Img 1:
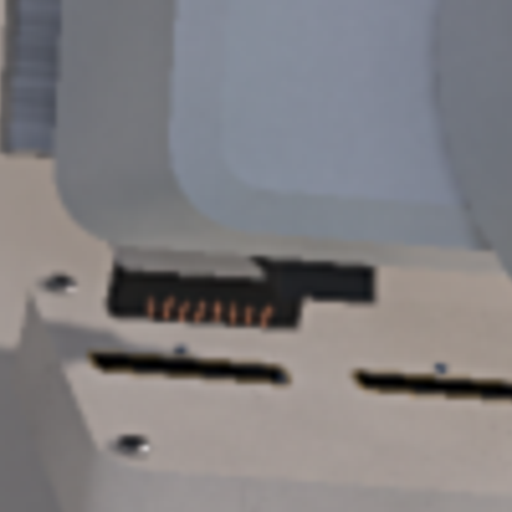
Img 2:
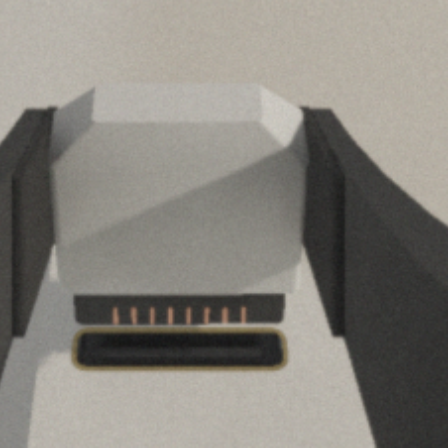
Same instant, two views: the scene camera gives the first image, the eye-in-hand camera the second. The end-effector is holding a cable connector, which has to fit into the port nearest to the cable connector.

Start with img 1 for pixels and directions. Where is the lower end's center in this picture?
(201, 317)
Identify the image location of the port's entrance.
(190, 368)
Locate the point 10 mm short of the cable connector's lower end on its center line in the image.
(213, 261)
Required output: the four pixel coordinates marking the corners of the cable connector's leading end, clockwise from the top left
(102, 303), (291, 316), (300, 332), (109, 319)
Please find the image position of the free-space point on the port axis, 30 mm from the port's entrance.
(227, 197)
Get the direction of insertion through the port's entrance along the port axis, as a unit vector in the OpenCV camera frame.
[-0.13, 0.92, 0.38]
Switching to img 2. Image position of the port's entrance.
(179, 348)
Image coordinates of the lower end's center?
(179, 310)
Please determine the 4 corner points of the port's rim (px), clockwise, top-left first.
(78, 331), (281, 331), (284, 366), (74, 366)
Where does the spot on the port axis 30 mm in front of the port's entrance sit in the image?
(179, 209)
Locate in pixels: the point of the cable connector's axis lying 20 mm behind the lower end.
(178, 215)
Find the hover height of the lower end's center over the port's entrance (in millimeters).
9.1
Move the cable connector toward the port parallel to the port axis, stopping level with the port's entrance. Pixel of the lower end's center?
(179, 349)
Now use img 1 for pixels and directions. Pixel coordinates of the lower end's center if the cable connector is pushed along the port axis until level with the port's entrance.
(190, 368)
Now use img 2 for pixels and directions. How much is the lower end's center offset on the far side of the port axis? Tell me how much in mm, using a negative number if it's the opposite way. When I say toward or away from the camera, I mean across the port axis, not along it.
-0.1
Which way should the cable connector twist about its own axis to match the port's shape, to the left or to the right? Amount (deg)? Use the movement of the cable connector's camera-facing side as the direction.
0 degrees
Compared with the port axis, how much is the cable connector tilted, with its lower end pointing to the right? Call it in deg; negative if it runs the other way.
0
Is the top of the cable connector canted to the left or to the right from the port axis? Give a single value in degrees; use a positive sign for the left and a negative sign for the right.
0
